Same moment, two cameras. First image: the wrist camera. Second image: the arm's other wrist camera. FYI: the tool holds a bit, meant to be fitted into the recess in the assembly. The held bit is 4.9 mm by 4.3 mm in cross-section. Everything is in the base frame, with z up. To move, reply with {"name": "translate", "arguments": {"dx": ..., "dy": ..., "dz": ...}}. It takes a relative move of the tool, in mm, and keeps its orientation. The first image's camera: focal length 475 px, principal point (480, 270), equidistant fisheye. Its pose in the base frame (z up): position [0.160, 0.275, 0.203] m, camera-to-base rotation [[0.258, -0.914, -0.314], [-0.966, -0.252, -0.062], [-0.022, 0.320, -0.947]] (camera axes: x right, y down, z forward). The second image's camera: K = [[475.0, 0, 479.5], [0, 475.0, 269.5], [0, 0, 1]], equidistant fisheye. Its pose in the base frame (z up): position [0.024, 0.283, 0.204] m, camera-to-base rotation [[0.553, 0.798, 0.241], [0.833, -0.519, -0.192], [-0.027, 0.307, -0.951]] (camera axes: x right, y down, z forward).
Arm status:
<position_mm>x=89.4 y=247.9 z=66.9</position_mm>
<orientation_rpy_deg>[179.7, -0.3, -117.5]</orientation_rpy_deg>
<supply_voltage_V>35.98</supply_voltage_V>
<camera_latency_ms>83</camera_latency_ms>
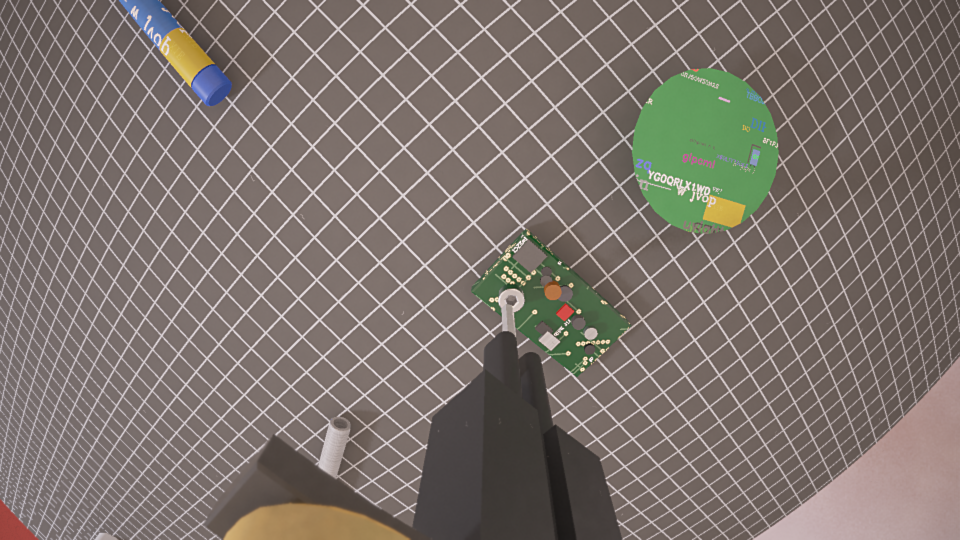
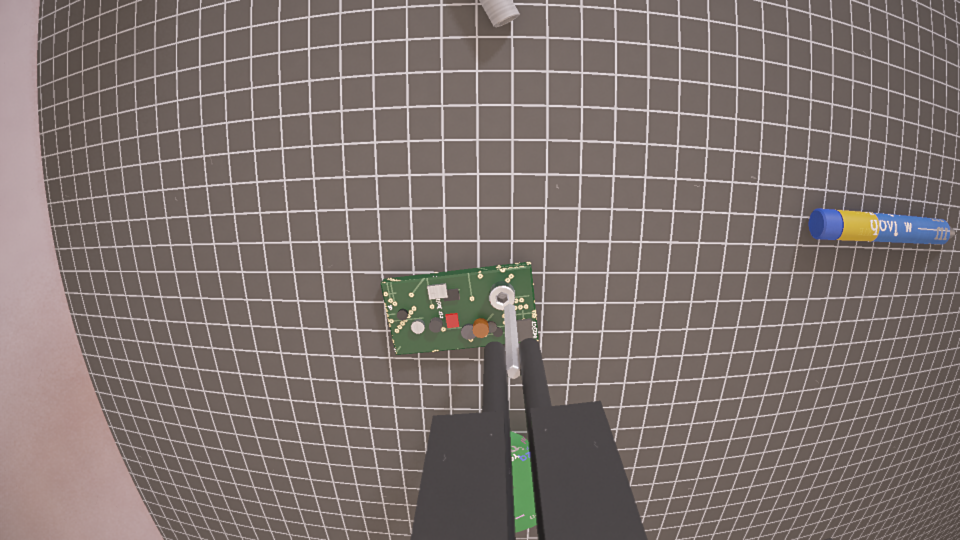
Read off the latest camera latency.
83 ms
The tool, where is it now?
x=89.4 y=247.9 z=66.9
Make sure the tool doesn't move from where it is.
{"name": "translate", "arguments": {"dx": 0.0, "dy": 0.0, "dz": 0.0}}
